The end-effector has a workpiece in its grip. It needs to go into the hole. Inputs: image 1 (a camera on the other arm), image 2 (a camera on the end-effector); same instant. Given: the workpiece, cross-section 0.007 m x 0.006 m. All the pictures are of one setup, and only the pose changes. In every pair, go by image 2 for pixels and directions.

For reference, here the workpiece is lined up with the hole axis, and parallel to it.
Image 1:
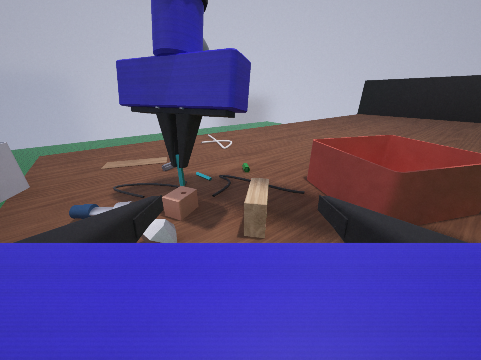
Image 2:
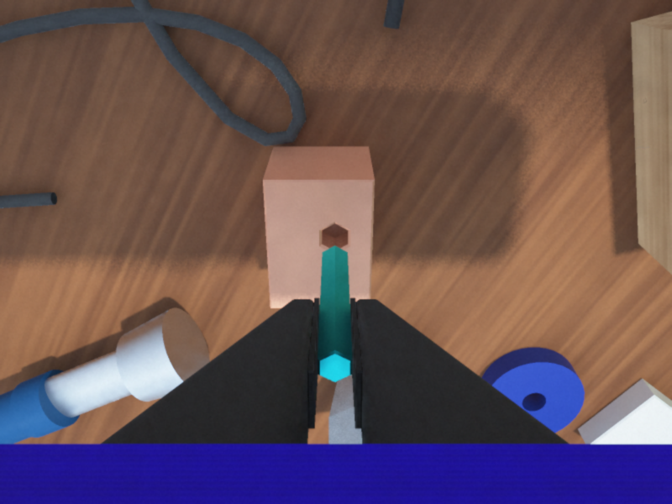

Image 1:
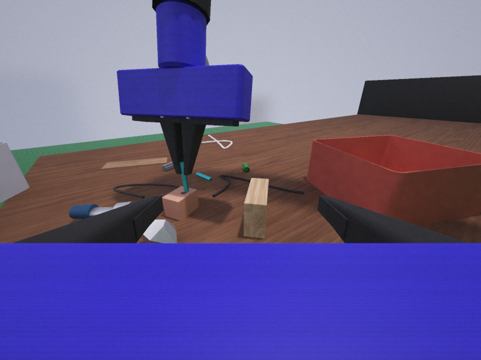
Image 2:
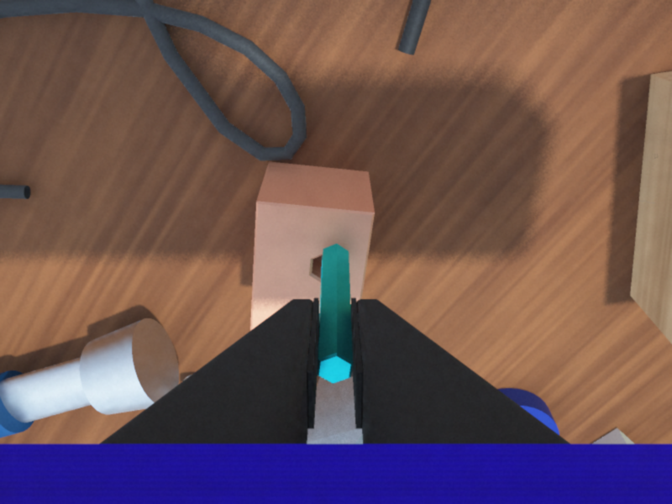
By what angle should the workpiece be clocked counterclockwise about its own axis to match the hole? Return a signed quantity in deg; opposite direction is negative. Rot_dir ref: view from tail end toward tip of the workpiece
0.0
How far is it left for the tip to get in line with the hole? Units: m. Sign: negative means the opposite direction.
0.0021
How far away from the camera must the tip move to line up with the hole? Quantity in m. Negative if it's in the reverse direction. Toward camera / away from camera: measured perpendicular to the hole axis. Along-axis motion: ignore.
0.0039
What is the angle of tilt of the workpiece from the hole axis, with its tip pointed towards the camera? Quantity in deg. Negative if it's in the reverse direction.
0.8
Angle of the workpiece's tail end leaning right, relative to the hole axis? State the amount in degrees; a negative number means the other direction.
0.0
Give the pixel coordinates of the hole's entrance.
[326, 268]
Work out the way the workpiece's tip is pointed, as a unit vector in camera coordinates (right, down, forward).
[0.00, -0.47, 0.88]
